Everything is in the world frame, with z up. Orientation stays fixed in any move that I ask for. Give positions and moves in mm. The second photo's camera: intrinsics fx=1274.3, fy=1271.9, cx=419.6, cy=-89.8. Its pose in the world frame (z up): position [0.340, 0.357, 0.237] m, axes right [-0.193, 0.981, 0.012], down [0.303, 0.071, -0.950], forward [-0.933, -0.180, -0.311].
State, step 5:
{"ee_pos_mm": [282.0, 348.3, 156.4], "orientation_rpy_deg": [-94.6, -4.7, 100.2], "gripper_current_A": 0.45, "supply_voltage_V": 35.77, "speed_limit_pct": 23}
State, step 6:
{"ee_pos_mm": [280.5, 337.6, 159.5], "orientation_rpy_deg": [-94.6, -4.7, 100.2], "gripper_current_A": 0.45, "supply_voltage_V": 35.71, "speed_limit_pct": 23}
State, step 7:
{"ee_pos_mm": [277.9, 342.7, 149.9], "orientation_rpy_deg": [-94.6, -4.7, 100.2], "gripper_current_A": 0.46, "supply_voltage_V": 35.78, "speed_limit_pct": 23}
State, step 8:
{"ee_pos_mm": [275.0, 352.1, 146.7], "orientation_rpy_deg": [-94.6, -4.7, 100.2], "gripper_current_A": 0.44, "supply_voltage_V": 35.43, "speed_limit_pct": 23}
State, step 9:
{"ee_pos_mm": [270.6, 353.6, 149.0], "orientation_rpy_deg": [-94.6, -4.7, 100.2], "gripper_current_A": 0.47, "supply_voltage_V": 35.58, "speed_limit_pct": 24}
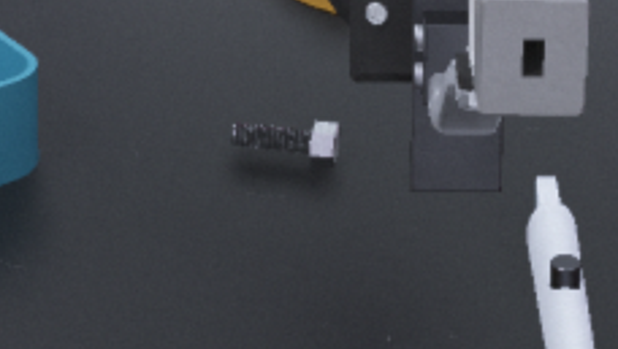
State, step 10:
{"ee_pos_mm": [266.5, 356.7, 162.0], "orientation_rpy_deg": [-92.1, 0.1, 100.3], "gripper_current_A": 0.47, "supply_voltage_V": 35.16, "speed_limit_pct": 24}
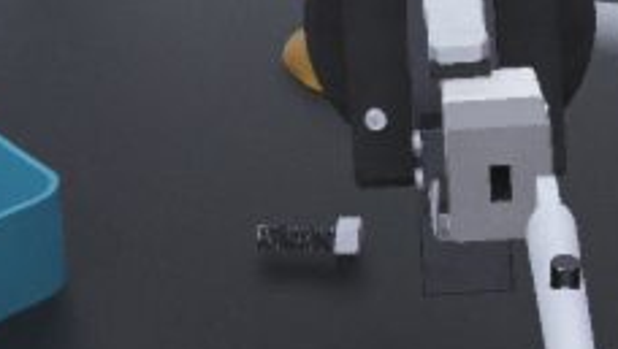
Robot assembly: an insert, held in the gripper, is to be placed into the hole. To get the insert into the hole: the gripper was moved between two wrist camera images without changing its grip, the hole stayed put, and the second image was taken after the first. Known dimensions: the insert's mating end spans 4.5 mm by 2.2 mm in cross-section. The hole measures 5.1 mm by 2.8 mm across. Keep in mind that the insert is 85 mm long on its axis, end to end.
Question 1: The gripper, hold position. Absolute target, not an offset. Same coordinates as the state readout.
[266.5, 356.7, 162.0]
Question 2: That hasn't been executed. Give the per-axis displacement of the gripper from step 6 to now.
[-14.0, 19.1, 2.5]
